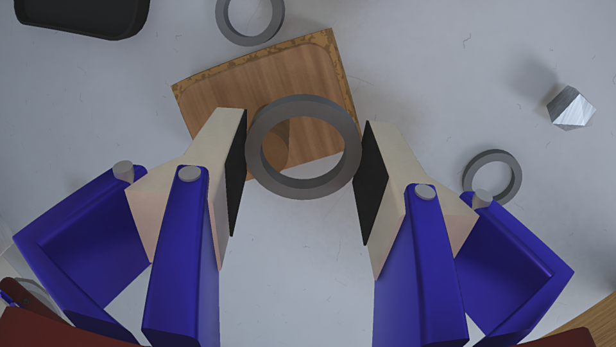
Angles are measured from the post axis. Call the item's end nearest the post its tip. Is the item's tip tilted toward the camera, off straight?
Yes.
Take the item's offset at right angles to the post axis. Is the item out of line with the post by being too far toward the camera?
Yes
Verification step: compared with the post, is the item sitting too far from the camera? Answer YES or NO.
NO
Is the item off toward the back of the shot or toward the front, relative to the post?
Toward the front
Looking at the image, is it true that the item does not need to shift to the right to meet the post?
Yes
